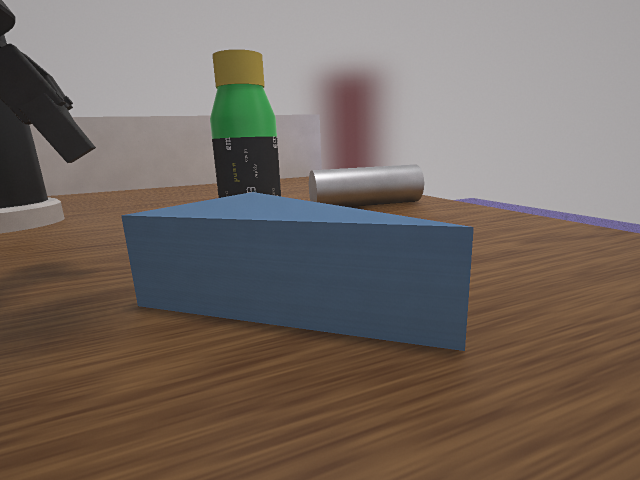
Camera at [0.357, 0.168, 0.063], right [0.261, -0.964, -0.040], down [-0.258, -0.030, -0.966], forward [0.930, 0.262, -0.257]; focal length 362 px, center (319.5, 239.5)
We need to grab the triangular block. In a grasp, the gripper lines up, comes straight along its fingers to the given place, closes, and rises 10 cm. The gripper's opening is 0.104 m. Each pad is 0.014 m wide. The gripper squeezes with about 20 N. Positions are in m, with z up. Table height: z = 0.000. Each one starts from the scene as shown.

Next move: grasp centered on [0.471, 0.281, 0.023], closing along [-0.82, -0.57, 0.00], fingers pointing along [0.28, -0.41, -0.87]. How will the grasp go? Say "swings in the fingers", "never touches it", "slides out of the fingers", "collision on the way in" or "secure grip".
slides out of the fingers

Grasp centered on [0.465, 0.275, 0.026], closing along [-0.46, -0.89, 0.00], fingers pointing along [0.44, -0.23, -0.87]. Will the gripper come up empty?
Yes.
